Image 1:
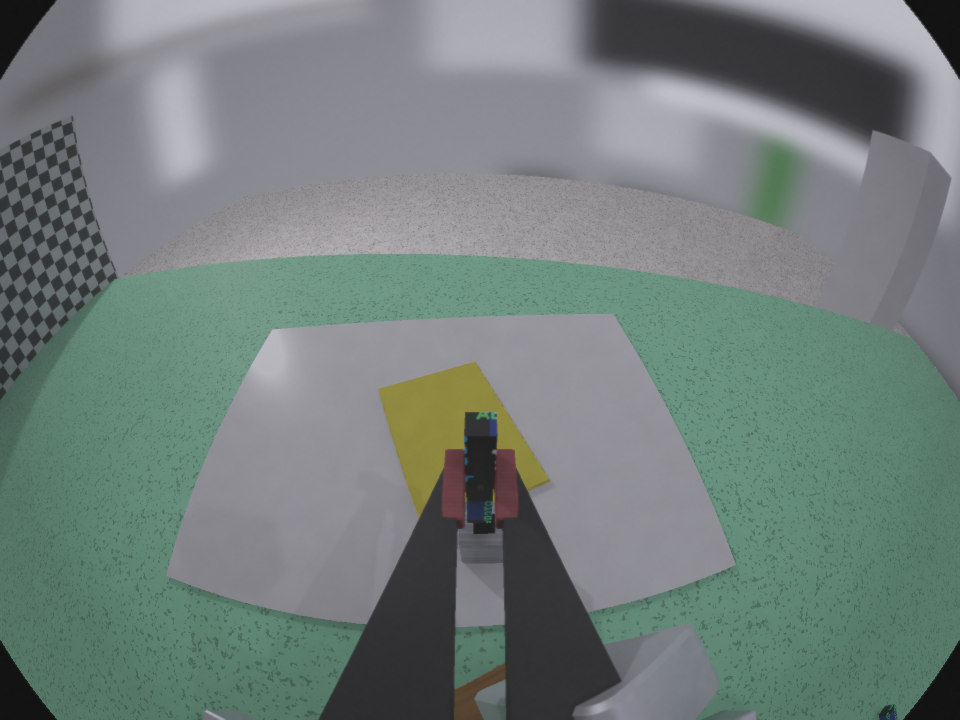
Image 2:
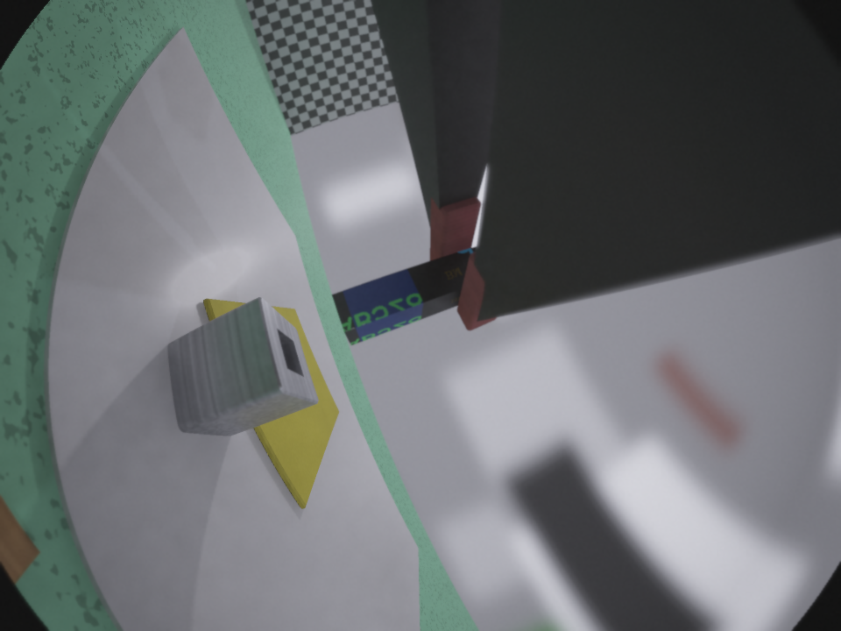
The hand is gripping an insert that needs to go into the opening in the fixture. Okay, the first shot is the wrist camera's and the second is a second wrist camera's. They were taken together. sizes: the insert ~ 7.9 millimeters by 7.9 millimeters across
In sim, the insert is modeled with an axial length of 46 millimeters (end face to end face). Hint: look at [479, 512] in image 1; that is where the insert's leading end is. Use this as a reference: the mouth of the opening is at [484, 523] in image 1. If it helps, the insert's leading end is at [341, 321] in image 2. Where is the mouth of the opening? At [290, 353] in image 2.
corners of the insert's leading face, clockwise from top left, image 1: [467, 502], [490, 503], [490, 522], [467, 522]
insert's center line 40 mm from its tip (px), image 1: [480, 439]
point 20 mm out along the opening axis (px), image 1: [484, 501]
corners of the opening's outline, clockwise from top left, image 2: [276, 328], [293, 341], [304, 377], [287, 368]
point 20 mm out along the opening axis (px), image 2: [384, 314]
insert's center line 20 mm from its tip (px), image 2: [436, 286]
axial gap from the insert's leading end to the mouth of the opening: 11.9 mm
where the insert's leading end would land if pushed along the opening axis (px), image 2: [287, 344]
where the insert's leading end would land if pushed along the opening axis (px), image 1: [479, 525]
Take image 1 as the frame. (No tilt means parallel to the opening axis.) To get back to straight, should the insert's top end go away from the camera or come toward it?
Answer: Toward
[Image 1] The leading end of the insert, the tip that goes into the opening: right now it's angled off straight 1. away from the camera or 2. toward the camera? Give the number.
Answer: 2
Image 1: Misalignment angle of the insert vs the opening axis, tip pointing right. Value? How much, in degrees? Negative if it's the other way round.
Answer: -0.6
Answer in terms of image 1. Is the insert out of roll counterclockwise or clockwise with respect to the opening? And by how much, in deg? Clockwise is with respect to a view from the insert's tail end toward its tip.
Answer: 0.0°
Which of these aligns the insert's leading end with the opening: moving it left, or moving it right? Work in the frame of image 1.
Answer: right
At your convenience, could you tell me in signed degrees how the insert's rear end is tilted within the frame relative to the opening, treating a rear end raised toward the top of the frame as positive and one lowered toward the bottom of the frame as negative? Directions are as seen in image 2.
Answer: -2.4°
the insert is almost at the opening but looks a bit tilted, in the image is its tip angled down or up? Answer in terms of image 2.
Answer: its tip is angled up.
